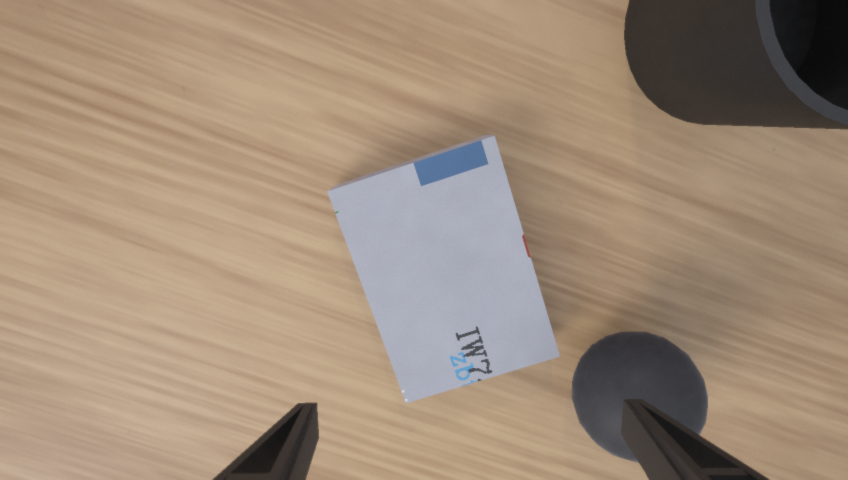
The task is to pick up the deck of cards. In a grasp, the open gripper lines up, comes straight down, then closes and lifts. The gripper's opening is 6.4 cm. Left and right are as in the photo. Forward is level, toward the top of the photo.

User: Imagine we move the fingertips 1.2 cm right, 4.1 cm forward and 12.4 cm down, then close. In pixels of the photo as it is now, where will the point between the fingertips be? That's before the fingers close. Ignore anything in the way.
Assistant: (474, 168)

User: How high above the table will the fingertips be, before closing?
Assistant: 0.8 cm

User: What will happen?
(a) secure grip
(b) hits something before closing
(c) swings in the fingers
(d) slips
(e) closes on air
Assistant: b

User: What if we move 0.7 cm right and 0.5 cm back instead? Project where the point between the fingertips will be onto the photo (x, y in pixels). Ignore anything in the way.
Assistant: (503, 439)

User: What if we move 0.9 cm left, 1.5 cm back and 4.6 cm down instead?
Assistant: (427, 381)

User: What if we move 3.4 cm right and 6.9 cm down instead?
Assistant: (553, 306)
